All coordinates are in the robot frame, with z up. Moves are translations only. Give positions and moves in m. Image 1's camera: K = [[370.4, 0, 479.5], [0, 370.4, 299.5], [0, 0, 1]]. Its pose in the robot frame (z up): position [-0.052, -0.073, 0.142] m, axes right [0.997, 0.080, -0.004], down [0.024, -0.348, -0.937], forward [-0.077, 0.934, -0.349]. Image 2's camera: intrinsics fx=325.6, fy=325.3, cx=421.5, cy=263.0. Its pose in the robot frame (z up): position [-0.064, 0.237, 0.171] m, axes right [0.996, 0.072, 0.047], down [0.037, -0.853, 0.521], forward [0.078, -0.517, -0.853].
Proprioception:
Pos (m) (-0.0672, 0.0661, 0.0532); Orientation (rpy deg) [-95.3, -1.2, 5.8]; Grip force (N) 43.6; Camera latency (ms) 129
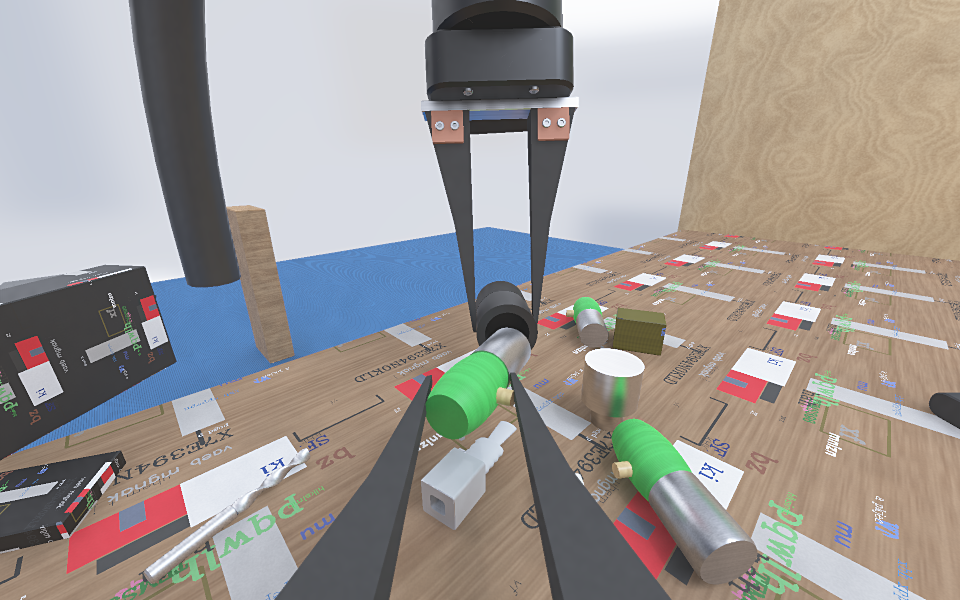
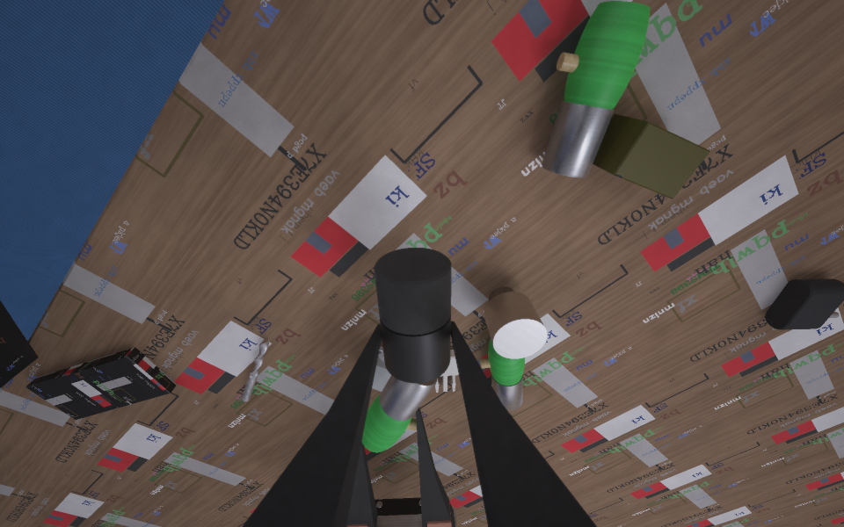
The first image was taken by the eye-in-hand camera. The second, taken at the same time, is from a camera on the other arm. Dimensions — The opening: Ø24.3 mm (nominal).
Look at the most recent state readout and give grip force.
43.6 N

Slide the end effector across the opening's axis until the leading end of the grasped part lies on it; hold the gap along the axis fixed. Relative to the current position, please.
(-0.0011, 0.0001, 0.0031)

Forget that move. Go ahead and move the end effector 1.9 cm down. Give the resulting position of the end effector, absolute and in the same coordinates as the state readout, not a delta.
(-0.0672, 0.0661, 0.0342)
